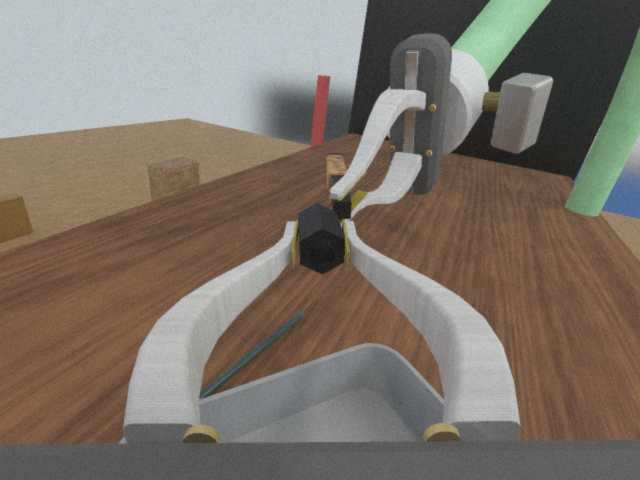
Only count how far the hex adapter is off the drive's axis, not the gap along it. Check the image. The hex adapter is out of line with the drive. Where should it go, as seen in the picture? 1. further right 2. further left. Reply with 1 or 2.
1
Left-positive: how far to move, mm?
-13.1 mm
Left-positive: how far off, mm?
13.1 mm
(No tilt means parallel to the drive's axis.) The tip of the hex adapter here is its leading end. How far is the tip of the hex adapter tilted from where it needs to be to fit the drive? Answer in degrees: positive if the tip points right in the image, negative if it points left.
-4°
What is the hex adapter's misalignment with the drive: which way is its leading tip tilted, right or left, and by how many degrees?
Left, 4 degrees
